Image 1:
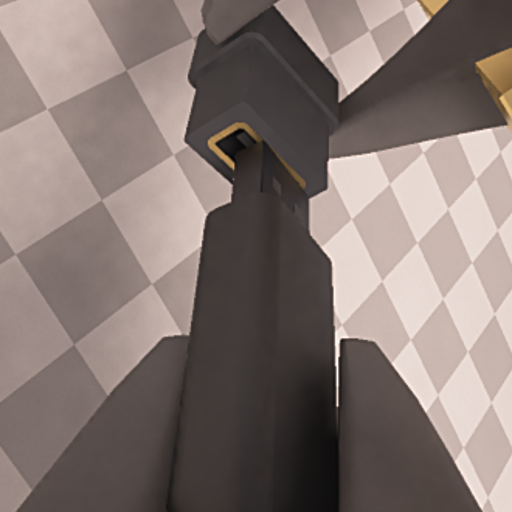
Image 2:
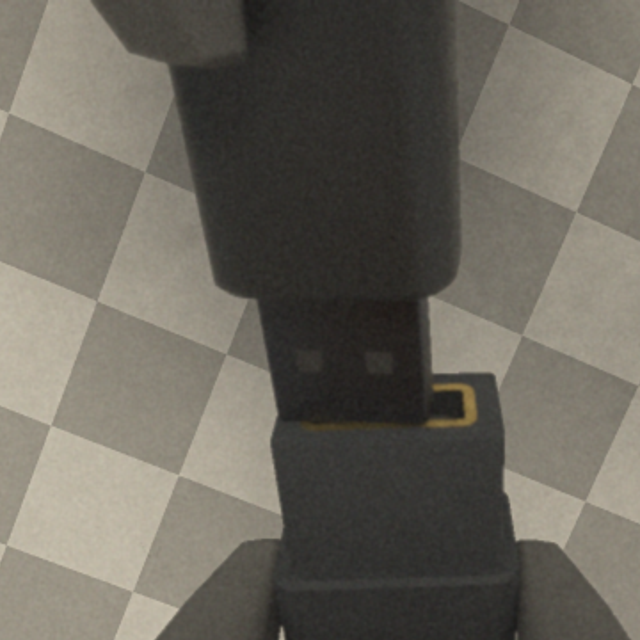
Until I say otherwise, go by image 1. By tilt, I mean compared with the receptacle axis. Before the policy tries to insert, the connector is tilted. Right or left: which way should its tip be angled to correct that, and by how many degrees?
Right, 2 degrees
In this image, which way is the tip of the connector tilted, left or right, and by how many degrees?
Left, 2 degrees
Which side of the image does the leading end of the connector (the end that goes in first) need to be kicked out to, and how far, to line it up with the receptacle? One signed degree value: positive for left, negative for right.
-2°
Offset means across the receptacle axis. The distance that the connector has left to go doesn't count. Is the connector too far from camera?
Yes
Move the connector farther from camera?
No
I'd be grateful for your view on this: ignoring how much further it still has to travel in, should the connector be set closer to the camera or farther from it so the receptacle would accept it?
closer
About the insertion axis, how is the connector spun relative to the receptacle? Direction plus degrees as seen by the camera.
CW 8°
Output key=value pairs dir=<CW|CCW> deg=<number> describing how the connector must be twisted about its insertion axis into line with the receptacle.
dir=CCW deg=8
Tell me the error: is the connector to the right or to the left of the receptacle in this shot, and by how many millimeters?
To the right, 2 millimeters
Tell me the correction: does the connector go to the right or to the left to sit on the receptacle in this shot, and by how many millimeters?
To the left, 2 millimeters
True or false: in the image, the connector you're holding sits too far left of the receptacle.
False
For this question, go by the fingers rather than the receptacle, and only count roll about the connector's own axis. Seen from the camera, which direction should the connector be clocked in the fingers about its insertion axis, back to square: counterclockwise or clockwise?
clockwise
